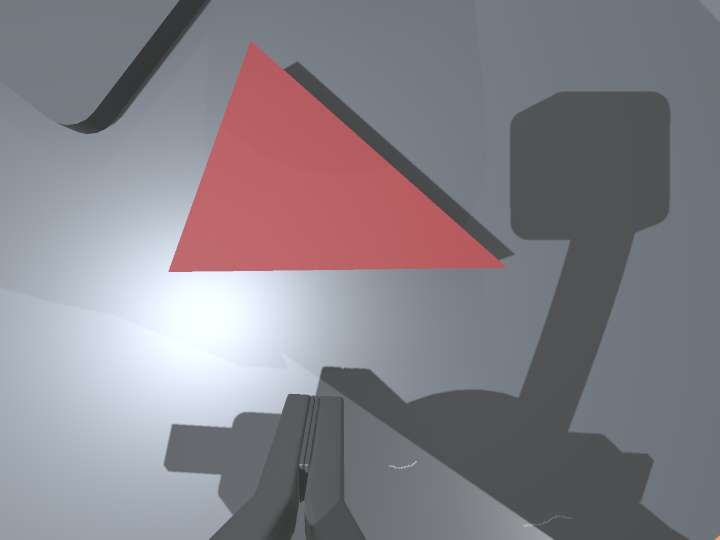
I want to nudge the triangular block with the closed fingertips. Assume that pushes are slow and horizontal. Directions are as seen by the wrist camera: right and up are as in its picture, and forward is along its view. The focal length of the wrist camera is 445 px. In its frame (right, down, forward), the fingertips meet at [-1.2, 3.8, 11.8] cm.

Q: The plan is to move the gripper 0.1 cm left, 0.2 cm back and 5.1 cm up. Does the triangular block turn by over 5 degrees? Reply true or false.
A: false
